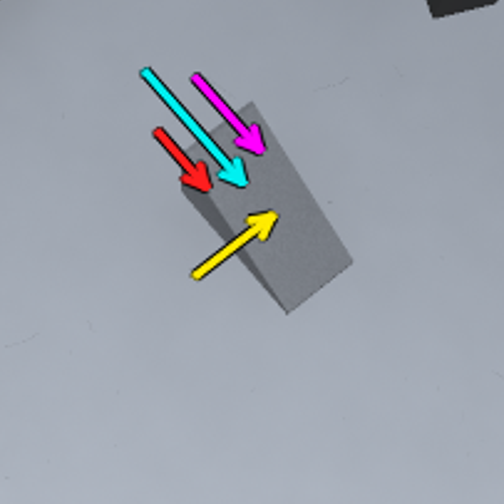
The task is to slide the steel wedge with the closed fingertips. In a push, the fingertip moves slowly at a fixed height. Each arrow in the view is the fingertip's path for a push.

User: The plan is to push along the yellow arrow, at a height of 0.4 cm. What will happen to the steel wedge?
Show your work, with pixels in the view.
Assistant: The push goes from [196, 275] to [272, 216].
In the view, it goes mostly right.
The center of mass is at [253, 198]. Projected to the push's height, it's at [252, 206].
The push's line passes below the center of mass.
Pushing right, below the center of mass, turns it counterclockwise.
Answer: It slides, and turns counterclockwise by about 35° (seen from above).
